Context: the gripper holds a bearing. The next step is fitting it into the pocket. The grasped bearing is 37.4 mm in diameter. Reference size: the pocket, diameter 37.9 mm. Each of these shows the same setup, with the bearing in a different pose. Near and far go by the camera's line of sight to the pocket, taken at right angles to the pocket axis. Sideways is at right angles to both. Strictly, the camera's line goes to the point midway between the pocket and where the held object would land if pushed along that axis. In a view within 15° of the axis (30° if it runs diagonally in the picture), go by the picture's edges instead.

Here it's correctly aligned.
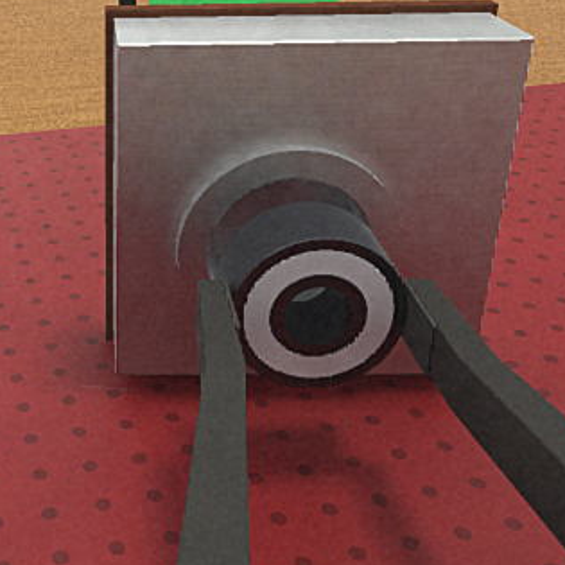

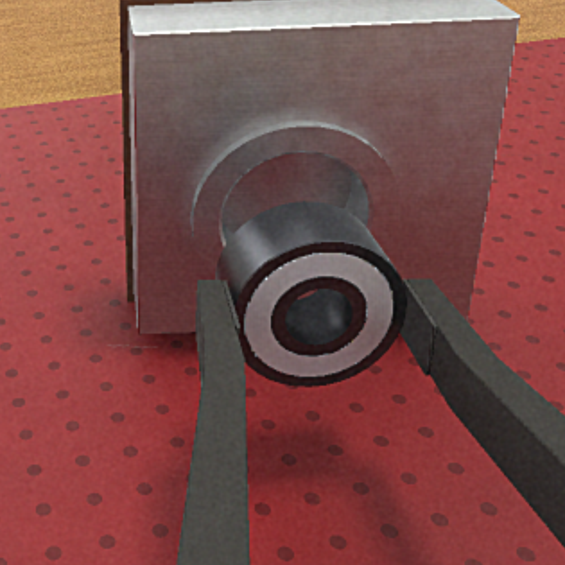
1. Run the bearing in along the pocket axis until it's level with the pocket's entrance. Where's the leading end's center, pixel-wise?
(270, 210)

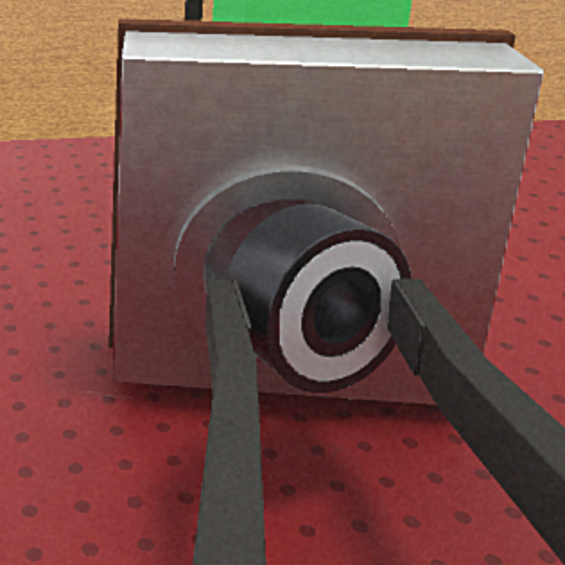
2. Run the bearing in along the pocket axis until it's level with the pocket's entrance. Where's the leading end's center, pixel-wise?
(288, 260)

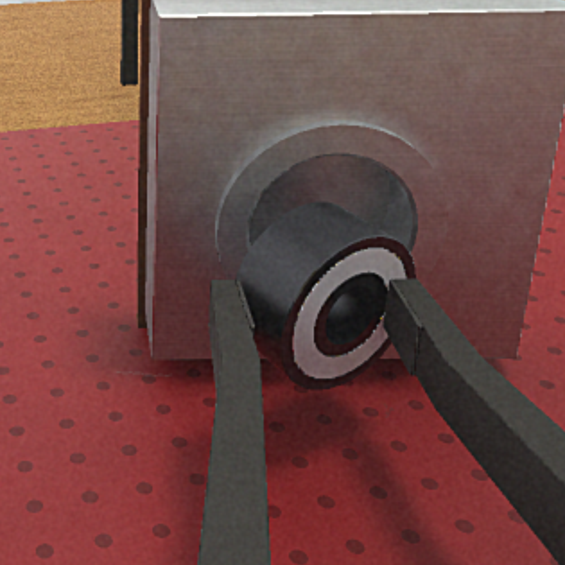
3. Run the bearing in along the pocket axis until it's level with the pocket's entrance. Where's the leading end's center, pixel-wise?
(288, 256)

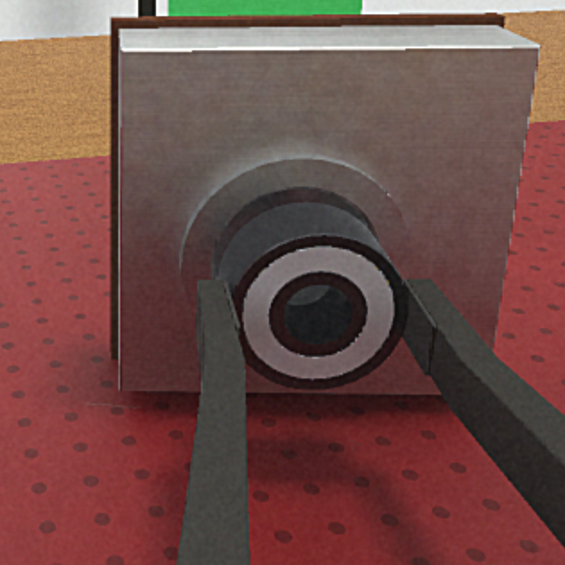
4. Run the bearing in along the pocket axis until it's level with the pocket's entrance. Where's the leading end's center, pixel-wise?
(294, 264)
